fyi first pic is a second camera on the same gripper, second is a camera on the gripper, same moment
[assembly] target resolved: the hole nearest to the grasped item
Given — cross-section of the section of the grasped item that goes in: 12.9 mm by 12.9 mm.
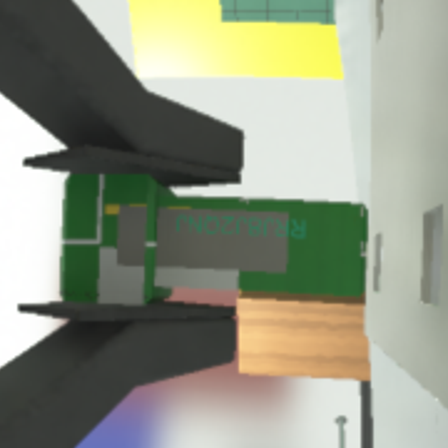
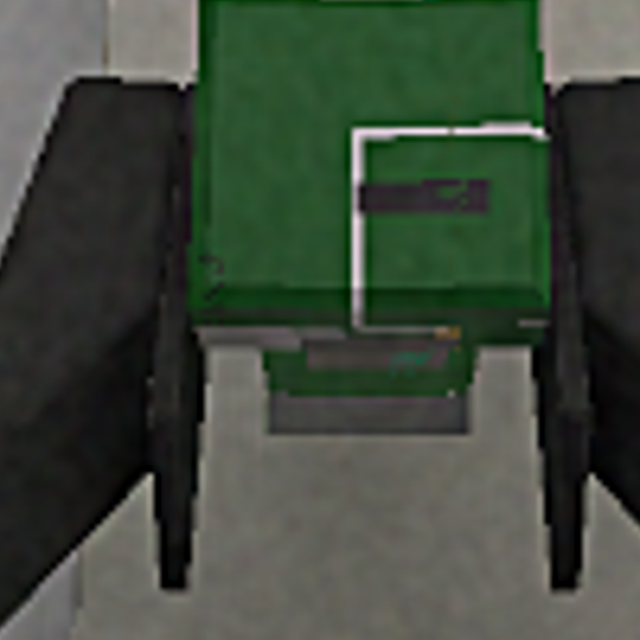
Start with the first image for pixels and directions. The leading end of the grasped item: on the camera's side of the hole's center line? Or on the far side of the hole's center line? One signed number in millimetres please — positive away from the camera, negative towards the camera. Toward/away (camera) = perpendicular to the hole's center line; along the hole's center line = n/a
0

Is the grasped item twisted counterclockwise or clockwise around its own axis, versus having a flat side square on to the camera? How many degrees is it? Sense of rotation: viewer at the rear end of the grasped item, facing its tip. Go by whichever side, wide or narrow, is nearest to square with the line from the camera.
counterclockwise, 2 degrees

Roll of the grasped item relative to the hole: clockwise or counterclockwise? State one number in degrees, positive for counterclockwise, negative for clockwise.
0

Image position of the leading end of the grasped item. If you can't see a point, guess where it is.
(363, 251)

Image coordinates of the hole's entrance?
(431, 256)

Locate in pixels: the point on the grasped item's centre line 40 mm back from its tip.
(96, 240)

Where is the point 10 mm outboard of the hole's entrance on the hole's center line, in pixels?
(364, 252)

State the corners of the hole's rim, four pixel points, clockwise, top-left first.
(423, 212), (443, 203), (438, 307), (419, 302)

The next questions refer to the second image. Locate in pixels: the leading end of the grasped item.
(369, 310)

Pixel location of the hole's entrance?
(367, 342)

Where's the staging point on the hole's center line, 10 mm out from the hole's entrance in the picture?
(367, 315)

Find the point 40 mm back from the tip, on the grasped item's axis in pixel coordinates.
(369, 158)

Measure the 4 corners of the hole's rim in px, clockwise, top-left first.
(266, 251), (467, 251), (471, 433), (263, 433)

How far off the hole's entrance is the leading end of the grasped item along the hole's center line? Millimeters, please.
10 mm

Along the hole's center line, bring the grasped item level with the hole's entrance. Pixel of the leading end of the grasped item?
(369, 338)

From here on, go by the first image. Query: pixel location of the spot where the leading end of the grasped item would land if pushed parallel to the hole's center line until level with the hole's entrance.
(430, 255)

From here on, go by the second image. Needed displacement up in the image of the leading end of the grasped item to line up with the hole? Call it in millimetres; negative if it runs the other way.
0
